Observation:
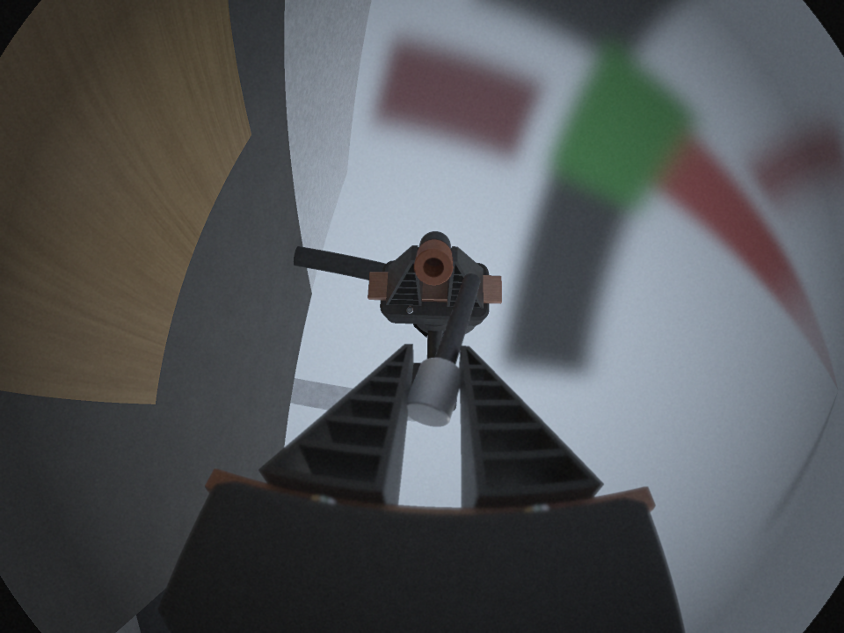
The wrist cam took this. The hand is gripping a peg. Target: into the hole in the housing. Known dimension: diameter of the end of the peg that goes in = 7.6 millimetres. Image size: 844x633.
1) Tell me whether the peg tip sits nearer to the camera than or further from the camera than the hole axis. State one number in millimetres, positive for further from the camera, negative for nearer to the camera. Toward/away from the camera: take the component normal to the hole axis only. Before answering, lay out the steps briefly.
Tip at [472, 279], hole at [433, 267]
Gap along the axis ≈ 1.3 mm
Pushed straight in, it lands at [472, 278]
Its miss has a component of 14.1 px further from the camera
Scale that way ≈ 2.12 px/mm
Offset = 14.1 / 2.12 = 6.7 mm
Answer: 6.7

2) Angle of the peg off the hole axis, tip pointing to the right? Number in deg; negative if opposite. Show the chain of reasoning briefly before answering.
Tip at [472, 279]
50 mm back along its center line: [442, 370]
If it were straight, that would be at [486, 342]
The difference has a component of 45.7 px to the left
At about 3.18 px/mm, that's 45.7 / 3.18 = 14.4 mm
Its back end leans asin(14.4 / 50) = 17° that way, so its tip points to the right
Answer: 17

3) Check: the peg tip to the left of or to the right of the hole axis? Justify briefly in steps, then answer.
Tip at [472, 279], hole at [433, 267]
Gap along the axis ≈ 1.3 mm
Pushed straight in, it lands at [472, 278]
Its miss has a component of 37.4 px to the right
Scale that way ≈ 2.26 px/mm
Offset = 37.4 / 2.26 = 16.5 mm
Answer: Right

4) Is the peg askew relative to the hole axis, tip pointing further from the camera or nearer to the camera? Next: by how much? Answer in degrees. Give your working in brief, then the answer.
Tip at [472, 279]
50 mm back along its center line: [442, 370]
If it were straight, that would be at [486, 342]
The difference has a component of 31.9 px further from the camera
At about 2.56 px/mm, that's 31.9 / 2.56 = 12.5 mm
Its back end leans asin(12.5 / 50) = 14° that way, so its tip points nearer to the camera
Answer: Nearer, 14°
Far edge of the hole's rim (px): [434, 277]
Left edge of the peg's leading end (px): [465, 278]
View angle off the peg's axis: 39°
